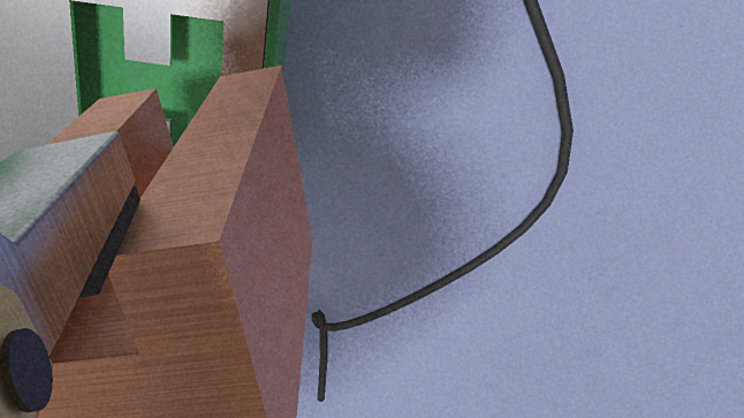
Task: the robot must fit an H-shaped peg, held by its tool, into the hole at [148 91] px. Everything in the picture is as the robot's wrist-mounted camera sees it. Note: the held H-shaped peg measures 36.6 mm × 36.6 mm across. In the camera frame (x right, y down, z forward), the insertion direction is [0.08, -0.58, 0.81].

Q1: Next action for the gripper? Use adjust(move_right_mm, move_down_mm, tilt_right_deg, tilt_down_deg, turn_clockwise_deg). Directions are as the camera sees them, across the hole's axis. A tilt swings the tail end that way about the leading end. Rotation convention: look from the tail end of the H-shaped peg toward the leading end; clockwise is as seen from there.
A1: adjust(-23.7, -5.3, 0, 0, 17)
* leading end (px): [211, 173]
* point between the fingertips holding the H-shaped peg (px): [141, 337]
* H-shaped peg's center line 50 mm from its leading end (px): [152, 301]
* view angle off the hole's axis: 21°
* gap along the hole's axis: 4.21 cm
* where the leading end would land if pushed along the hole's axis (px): [239, 114]
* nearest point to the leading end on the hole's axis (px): [96, 145]
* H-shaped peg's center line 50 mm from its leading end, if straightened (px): [152, 301]
